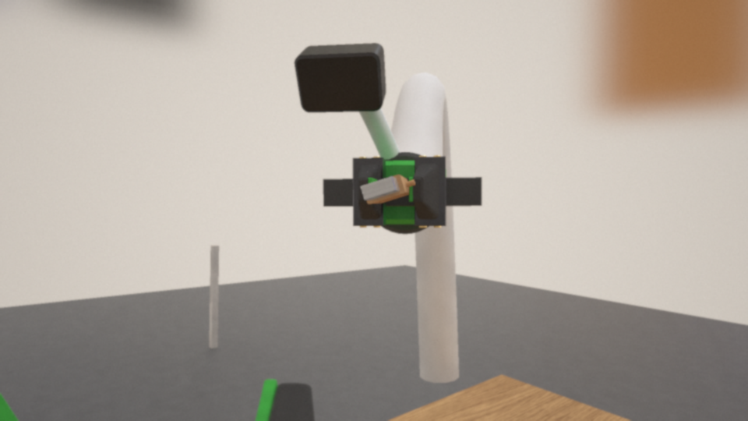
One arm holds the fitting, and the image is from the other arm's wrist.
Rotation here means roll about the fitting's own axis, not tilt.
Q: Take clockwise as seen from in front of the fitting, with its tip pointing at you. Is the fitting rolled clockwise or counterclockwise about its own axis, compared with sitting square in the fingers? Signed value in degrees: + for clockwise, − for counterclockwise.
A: -17
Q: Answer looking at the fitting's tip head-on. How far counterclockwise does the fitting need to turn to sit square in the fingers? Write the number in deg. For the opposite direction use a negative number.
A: -17
